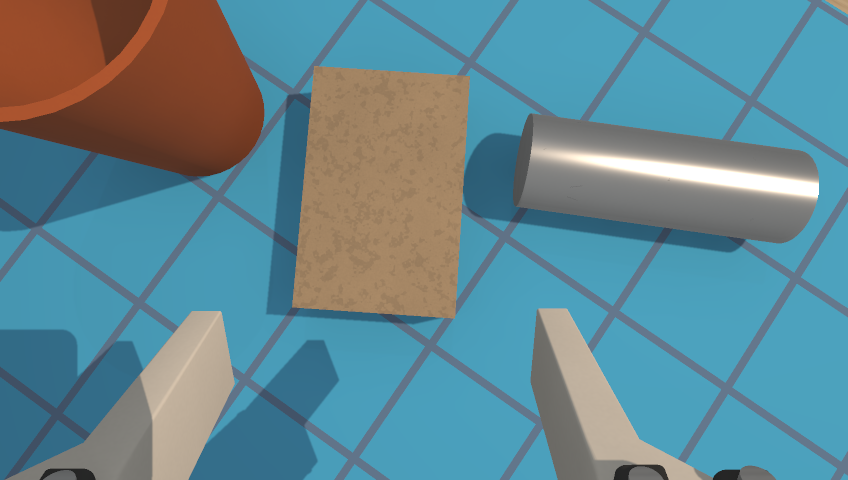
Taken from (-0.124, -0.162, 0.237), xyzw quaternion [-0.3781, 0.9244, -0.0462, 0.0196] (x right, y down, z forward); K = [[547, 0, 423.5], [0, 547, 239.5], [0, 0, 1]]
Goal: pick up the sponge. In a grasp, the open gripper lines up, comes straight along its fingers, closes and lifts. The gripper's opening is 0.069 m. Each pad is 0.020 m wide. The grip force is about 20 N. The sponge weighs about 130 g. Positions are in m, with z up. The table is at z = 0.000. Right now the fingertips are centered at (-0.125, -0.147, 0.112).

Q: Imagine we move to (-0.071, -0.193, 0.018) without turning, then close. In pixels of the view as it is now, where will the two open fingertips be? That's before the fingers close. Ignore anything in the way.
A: (303, 150) and (471, 149)

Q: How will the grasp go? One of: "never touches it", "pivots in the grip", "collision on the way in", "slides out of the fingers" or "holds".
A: holds
